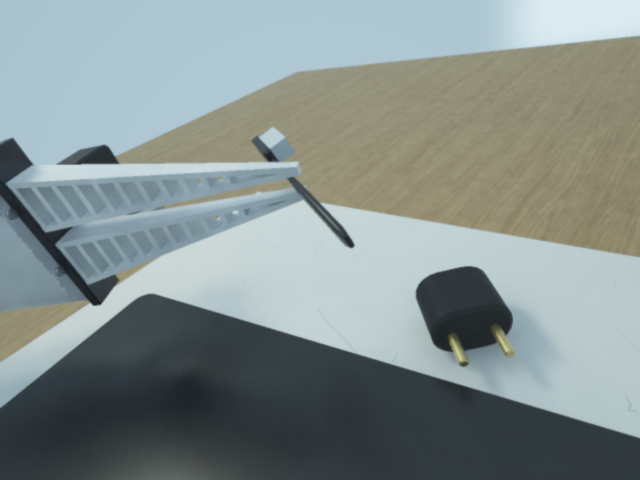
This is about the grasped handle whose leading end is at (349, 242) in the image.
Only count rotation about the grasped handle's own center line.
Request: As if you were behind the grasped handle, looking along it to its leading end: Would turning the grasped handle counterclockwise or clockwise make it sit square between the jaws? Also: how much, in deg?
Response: counterclockwise, 14 deg
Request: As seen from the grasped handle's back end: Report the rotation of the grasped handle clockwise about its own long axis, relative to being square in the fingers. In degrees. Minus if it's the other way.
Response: 14
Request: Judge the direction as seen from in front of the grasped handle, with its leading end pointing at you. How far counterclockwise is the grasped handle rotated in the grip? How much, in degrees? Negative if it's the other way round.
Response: 14
